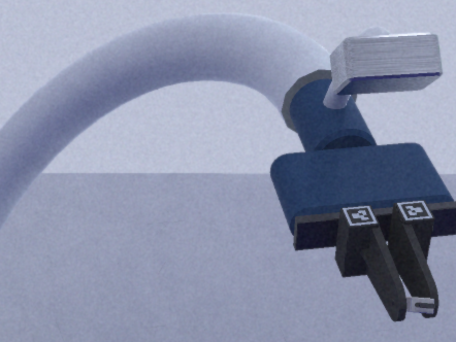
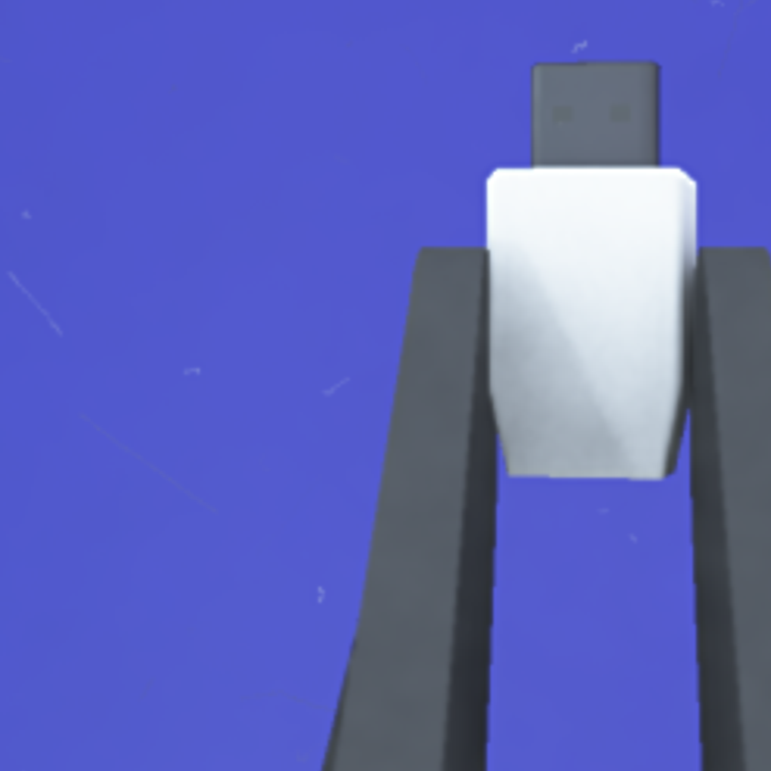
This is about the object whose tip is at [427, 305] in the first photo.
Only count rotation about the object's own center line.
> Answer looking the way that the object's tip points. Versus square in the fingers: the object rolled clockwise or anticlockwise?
Anticlockwise

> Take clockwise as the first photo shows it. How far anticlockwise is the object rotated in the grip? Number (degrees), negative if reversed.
-11

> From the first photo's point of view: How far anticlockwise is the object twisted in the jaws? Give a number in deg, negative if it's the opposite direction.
-11
